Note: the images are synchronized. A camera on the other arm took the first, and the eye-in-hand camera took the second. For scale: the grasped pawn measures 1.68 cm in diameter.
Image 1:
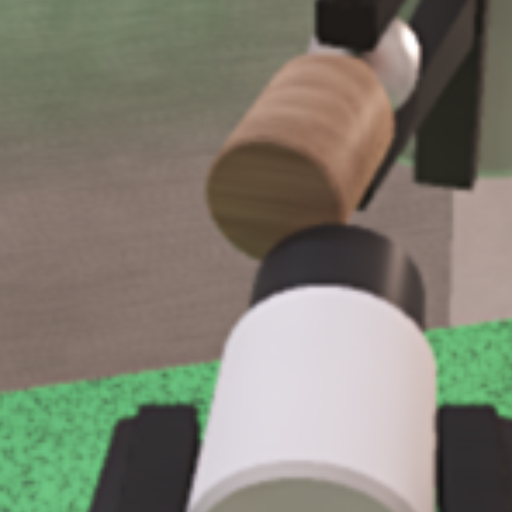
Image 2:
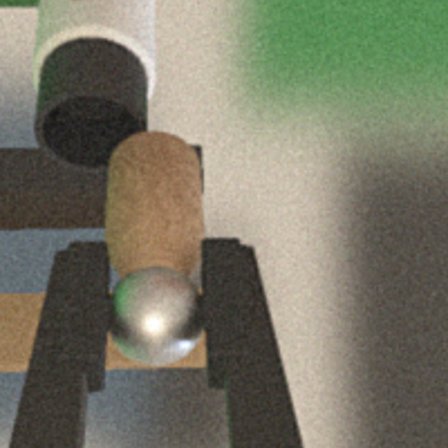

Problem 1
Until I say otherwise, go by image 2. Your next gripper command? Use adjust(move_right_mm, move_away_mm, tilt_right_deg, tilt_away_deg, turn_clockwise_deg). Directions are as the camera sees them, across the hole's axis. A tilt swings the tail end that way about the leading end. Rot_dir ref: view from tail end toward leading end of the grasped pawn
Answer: adjust(-11.6, -6.8, 1, 12, 0)
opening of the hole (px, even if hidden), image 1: (339, 298)
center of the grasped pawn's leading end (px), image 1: (272, 205)
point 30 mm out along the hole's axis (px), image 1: (354, 173)
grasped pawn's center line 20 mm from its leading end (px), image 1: (322, 126)
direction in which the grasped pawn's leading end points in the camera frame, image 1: [-0.27, 0.63, -0.73]
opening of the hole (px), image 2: (91, 133)
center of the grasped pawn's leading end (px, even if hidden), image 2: (154, 168)
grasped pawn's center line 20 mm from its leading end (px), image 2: (155, 236)
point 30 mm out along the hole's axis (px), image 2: (84, 266)
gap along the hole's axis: 1.8 mm
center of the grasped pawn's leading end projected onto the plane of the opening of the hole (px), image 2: (154, 162)
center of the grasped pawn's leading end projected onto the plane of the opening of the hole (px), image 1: (271, 213)
